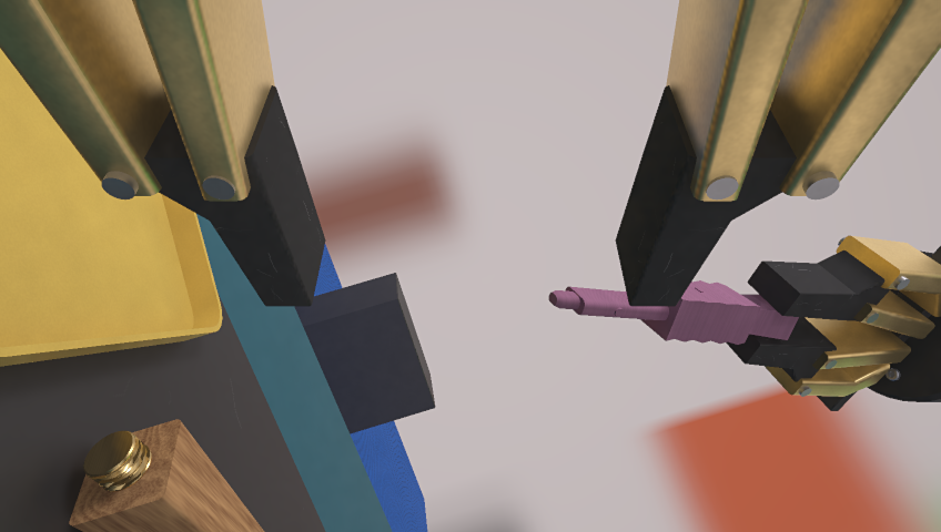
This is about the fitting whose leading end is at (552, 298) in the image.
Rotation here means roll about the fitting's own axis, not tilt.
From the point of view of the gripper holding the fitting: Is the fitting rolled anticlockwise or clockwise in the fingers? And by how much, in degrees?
12 degrees clockwise
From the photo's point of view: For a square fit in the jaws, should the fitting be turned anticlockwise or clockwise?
clockwise
